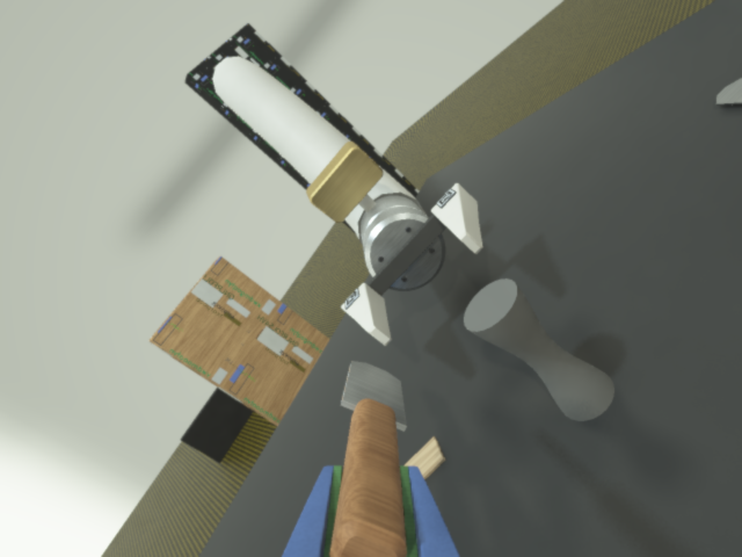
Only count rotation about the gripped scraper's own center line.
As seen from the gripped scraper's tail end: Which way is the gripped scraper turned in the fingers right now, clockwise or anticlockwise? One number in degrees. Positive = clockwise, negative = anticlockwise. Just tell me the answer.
23
